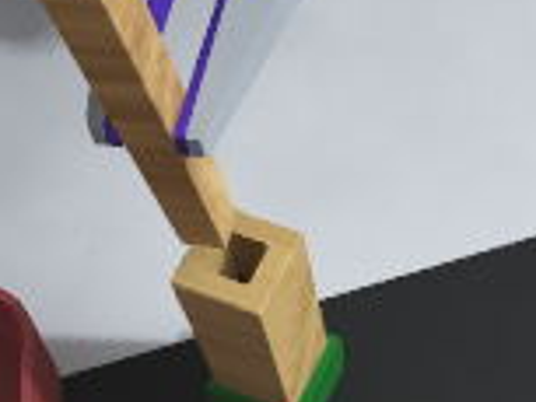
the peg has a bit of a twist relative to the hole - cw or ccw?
ccw
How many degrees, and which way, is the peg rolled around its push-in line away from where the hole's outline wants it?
13° counterclockwise.
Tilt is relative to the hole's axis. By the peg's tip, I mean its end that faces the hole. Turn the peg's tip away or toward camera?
toward
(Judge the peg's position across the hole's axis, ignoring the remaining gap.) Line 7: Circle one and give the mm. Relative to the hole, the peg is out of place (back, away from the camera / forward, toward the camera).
Back, away from the camera, 4.3 mm
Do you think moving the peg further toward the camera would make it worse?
No
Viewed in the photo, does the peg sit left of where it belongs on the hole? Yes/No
Yes
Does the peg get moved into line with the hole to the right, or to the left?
right
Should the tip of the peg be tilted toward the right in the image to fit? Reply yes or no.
no
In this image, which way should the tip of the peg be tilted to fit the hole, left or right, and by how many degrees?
Left, 4 degrees
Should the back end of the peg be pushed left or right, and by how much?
Right, 4°
